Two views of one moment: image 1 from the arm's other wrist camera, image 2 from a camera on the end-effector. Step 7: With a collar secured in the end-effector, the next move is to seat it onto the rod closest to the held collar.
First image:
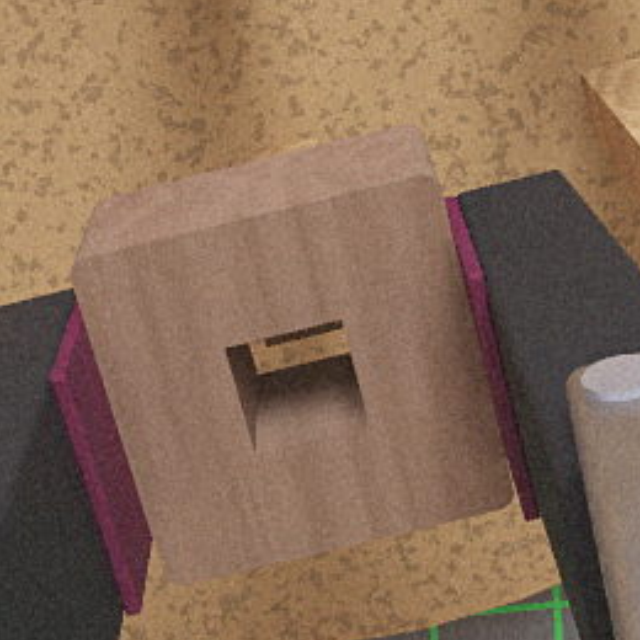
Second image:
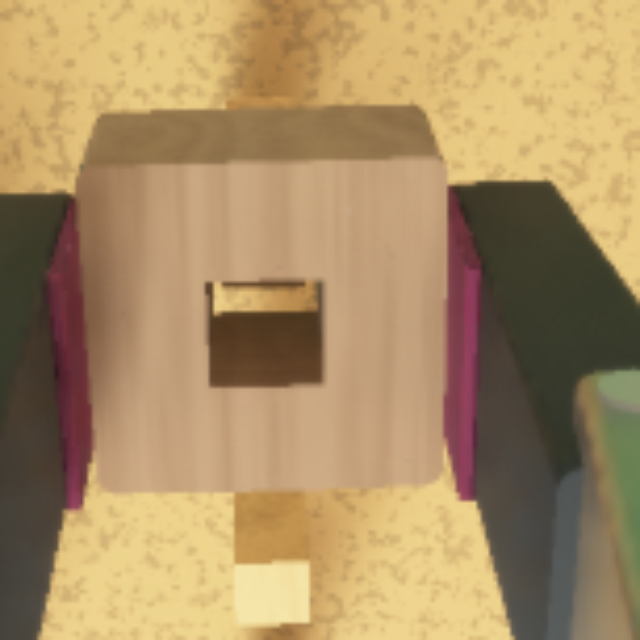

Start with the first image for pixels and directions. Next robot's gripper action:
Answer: It's lined up and straight, so guide it straight on.
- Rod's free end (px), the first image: (296,299)
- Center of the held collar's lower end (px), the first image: (296,314)
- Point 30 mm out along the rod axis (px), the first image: (302,445)
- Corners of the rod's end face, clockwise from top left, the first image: (244,270), (327,250), (348,327), (266,347)
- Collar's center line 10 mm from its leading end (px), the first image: (297,358)
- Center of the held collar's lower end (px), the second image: (264,263)
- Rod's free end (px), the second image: (262,249)
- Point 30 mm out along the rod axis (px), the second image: (264,392)
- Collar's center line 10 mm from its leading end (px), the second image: (265,306)
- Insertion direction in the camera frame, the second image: [-0.03, -0.28, 0.96]
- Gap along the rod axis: 3.6 mm
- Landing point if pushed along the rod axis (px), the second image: (263,249)
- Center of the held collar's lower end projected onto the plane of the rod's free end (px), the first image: (295,299)
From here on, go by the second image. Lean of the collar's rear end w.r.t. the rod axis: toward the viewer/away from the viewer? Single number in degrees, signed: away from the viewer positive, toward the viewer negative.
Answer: 0.0
